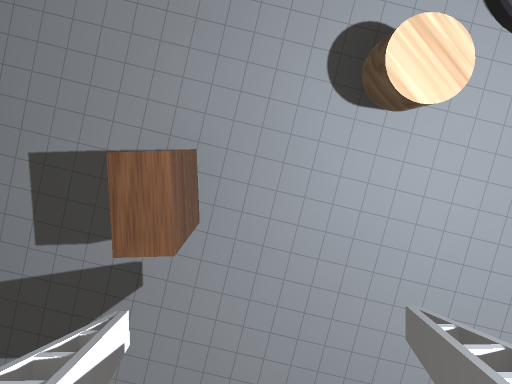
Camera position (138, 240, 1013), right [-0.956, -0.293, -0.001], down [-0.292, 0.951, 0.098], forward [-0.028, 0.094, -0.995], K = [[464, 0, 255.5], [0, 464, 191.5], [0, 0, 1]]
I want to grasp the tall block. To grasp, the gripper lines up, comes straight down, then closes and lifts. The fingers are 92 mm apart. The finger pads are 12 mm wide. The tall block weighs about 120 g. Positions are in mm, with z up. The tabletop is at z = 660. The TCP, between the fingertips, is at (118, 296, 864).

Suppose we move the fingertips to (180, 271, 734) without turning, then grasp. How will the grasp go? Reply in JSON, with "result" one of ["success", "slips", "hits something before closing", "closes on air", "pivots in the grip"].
{"result": "success"}

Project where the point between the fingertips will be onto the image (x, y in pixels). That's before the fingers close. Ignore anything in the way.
(174, 174)

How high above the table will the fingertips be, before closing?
74 mm
